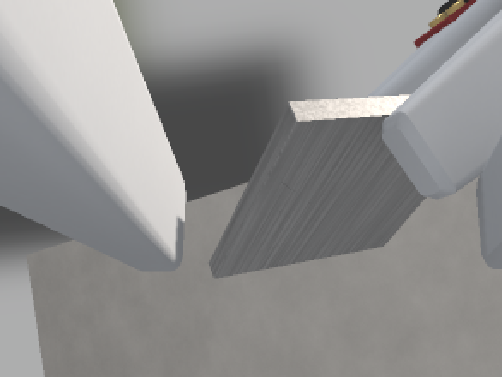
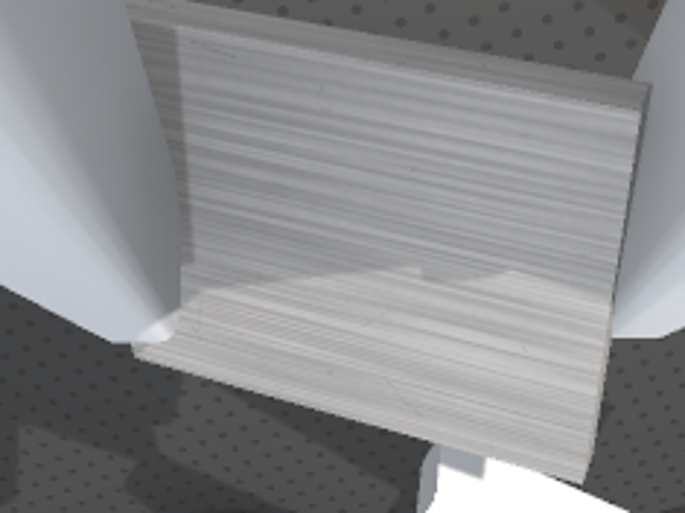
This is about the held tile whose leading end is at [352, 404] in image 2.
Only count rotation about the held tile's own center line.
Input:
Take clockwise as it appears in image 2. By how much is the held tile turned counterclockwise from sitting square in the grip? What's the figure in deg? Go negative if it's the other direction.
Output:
-22

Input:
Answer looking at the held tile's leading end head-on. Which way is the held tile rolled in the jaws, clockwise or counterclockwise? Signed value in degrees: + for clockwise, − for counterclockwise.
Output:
-22

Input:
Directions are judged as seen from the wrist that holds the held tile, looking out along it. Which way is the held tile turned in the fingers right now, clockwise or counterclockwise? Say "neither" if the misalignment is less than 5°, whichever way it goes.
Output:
Clockwise
